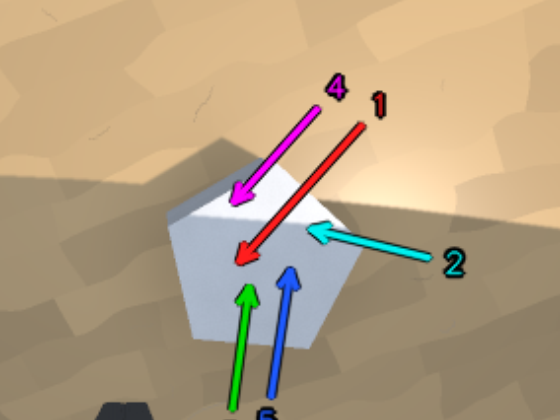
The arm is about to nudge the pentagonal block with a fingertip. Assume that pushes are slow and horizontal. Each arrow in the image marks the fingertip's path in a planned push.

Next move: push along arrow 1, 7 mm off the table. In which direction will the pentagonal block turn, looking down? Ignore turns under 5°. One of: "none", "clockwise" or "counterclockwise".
none
